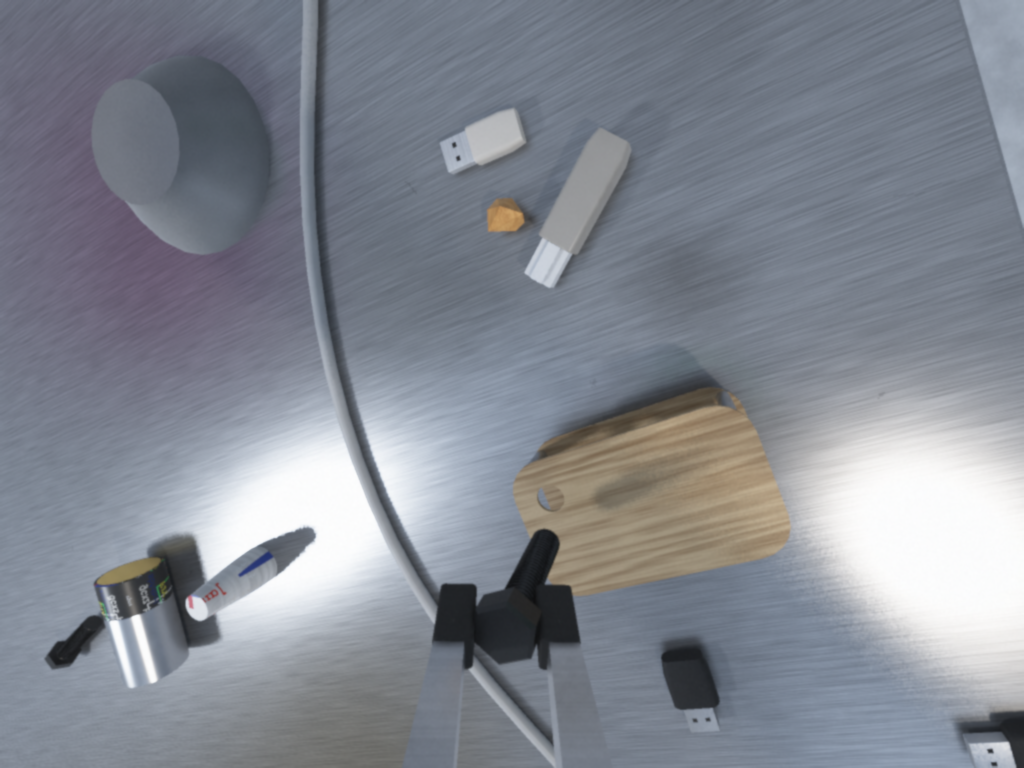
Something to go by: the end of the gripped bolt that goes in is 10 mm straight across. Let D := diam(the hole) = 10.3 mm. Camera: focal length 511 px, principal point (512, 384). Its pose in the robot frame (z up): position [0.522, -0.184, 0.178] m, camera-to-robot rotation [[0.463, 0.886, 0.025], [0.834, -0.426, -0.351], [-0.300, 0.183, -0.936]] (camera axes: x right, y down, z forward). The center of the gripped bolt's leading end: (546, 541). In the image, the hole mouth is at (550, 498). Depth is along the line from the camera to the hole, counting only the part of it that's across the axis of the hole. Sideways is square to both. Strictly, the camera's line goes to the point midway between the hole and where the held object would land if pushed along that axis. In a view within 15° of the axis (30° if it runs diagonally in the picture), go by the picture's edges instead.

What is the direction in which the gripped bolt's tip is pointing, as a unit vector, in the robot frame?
[0.01, -0.04, -1.00]
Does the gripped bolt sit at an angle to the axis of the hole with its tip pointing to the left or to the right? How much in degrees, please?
Left, 1 degree
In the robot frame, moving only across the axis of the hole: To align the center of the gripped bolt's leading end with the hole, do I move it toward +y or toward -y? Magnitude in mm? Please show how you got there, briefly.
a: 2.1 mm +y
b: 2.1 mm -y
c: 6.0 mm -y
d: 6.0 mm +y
Move to the right ≈ -5.7 mm, along [0.81, 0.59, 0.00]
Move away from the viewer ≈ -6.7 mm, along [0.59, -0.81, 0.00]
y: -5.7 × 0.59 + -6.7 × -0.81 = 2.1 mm
Answer: a
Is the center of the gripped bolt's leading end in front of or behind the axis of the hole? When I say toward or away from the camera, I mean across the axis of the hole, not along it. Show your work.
Tip at (546, 541), hole at (550, 498)
Gap along the axis ≈ 16.1 mm
Pushed straight in, it lands at (556, 521)
Its miss has a component of 16.5 px away from the viewer
Scale that way ≈ 2.45 px/mm
Offset = 16.5 / 2.45 = 6.7 mm
Answer: Behind
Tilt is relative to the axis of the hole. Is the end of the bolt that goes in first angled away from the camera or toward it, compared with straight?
away
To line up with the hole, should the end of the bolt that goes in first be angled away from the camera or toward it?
toward
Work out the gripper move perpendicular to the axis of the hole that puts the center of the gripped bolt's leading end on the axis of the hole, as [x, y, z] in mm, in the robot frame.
[-8.6, 2.1, 0.0]
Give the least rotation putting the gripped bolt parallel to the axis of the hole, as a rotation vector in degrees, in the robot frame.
[2, 1, 0]
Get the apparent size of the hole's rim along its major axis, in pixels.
29 px
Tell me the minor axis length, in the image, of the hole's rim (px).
25 px
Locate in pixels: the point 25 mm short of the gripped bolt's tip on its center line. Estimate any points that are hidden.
(528, 580)
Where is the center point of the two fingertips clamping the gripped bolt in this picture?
(505, 597)
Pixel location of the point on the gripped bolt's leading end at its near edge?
(552, 530)
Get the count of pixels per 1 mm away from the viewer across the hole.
2.5
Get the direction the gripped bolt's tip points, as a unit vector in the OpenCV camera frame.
[0.27, -0.16, 0.95]
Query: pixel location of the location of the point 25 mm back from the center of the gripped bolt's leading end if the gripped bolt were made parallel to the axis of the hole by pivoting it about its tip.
(525, 582)
